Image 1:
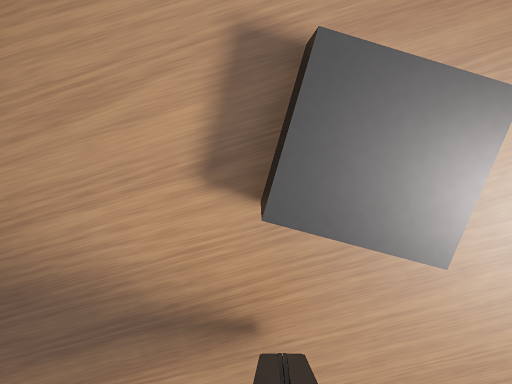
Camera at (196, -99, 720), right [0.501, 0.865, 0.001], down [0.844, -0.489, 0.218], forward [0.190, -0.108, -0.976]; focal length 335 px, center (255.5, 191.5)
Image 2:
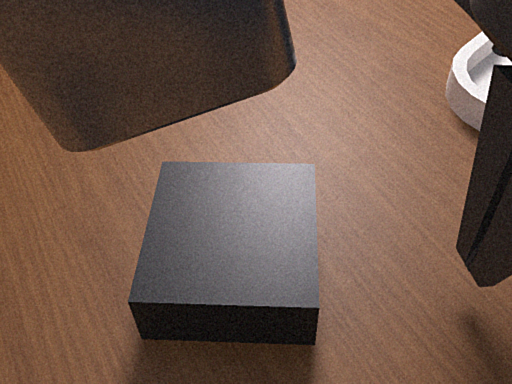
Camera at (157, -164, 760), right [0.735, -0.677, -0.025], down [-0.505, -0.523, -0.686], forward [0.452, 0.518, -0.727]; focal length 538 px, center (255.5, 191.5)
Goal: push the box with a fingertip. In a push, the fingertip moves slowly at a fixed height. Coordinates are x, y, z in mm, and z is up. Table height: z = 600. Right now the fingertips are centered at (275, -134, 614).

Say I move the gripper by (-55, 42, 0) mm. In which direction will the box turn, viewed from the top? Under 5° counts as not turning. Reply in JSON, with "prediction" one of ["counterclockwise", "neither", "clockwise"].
{"prediction": "clockwise"}

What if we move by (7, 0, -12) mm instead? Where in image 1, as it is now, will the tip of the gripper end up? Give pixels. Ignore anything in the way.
(287, 348)

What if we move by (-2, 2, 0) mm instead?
(283, 351)
